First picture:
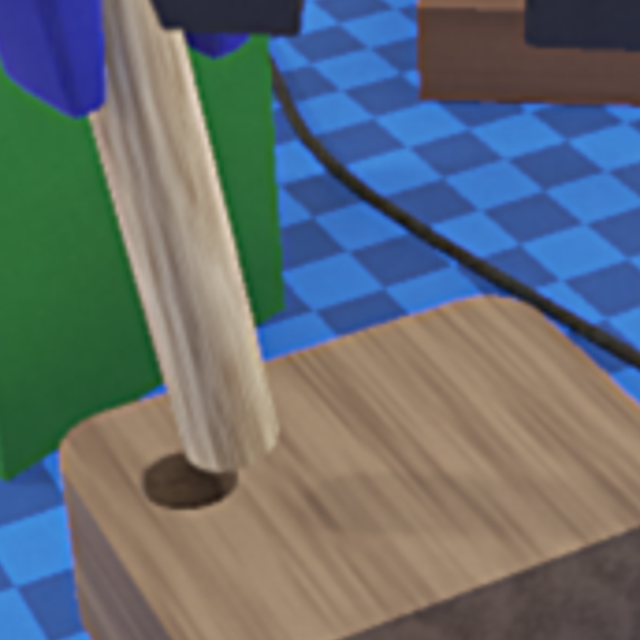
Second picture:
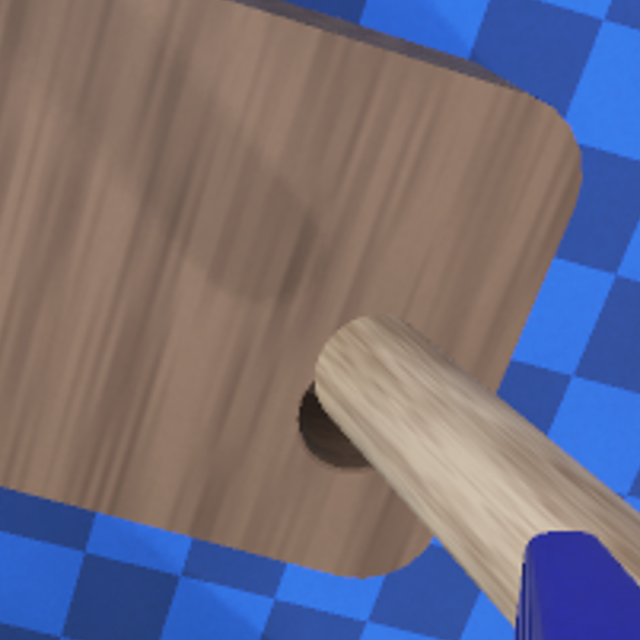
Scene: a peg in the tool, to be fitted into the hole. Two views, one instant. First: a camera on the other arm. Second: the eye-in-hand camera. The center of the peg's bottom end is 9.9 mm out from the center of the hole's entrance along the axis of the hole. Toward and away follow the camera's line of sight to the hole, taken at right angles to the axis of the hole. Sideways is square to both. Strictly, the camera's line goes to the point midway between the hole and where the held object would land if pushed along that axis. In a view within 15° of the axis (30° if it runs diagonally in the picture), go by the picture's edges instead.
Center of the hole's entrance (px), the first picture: (189, 477)
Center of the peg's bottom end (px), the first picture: (231, 437)
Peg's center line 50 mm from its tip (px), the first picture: (135, 75)
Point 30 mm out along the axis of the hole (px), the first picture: (169, 262)
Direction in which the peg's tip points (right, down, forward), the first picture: [0.15, 0.79, 0.60]
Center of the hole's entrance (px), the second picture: (355, 417)
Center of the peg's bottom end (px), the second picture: (372, 372)
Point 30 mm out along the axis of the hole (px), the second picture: (409, 546)
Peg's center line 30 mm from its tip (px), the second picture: (504, 501)
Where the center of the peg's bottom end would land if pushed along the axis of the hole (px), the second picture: (356, 340)
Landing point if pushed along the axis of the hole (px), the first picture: (236, 505)
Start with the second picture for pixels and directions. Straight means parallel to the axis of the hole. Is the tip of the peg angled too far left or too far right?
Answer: Too far left
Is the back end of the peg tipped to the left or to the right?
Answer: right
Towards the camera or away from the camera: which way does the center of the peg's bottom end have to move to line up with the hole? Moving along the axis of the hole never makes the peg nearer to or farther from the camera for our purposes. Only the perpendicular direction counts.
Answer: Away
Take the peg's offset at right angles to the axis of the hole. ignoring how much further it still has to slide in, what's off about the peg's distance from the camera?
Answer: it's too close
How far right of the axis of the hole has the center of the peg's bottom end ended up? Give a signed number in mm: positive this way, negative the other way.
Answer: +3.1
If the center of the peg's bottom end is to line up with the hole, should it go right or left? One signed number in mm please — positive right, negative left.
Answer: -3.1
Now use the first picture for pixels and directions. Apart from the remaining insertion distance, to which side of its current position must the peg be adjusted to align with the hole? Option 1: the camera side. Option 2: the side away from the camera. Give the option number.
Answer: 2
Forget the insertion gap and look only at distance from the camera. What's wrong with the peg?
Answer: Too close to the camera.
